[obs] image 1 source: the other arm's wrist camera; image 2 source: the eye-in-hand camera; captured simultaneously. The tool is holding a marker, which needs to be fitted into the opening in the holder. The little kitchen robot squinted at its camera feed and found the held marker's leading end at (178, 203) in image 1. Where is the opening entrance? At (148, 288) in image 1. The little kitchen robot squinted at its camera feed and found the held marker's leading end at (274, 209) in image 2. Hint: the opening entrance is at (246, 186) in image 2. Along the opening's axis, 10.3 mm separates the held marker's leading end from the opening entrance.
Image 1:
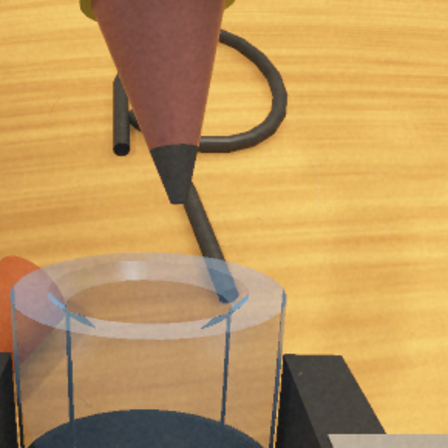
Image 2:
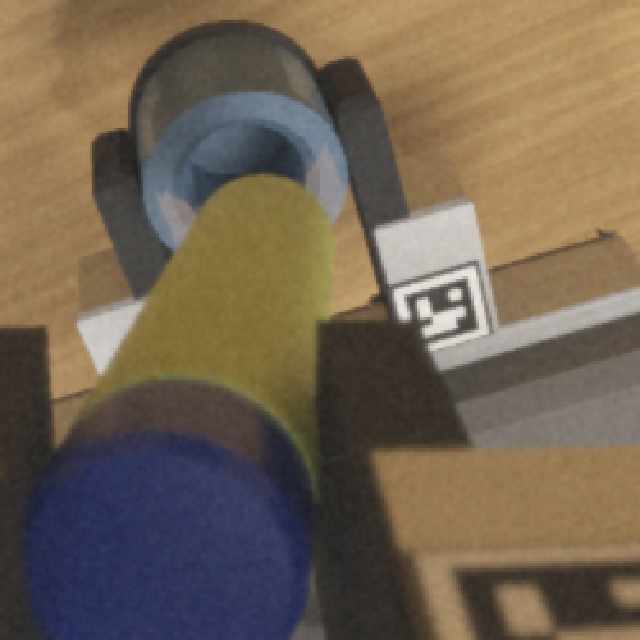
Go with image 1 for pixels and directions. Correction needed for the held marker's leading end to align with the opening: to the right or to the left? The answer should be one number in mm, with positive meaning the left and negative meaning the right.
3

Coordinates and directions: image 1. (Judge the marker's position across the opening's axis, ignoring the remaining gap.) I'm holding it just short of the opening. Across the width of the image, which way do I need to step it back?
To the left.

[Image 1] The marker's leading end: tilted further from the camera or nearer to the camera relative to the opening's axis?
nearer

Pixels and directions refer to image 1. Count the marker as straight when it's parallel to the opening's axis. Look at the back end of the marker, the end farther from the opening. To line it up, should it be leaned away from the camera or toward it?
Toward it

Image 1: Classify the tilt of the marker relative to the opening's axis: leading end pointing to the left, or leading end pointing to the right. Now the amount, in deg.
right, 6°

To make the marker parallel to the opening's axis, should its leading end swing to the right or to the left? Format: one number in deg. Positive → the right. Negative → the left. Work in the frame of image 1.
-6

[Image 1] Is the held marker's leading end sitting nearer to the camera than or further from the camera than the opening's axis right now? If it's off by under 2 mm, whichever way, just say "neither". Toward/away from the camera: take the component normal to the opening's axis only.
neither

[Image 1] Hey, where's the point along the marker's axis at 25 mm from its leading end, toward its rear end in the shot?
(159, 1)

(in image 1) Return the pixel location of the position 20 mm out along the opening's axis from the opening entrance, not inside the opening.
(150, 118)

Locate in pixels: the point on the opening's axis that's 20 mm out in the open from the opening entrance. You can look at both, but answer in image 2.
(261, 249)

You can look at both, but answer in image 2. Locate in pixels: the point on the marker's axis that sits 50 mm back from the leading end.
(248, 292)

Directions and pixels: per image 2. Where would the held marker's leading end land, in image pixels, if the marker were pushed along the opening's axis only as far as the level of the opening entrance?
(266, 178)

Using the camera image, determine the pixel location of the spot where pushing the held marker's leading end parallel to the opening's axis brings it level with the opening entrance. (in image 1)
(176, 288)

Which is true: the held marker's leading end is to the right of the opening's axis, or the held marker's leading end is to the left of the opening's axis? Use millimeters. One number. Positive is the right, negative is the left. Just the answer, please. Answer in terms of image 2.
3

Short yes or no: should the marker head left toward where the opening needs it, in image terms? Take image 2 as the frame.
Yes
